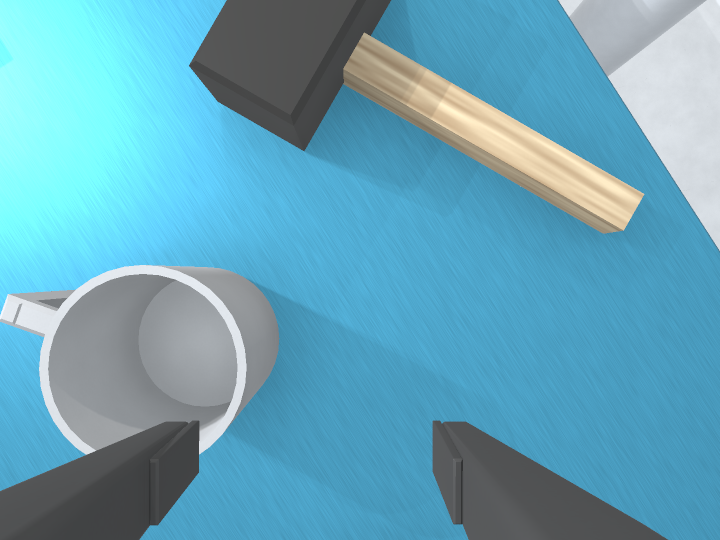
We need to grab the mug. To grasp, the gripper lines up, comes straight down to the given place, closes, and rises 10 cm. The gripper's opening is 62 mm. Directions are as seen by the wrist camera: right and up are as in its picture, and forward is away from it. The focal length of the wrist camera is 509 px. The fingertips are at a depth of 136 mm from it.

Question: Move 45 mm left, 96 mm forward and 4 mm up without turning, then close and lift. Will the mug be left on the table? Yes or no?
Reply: No

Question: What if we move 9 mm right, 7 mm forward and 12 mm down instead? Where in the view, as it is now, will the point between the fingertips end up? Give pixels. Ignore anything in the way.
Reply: (349, 481)

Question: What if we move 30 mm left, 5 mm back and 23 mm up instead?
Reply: (196, 362)

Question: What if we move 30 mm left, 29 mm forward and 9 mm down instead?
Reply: (230, 442)
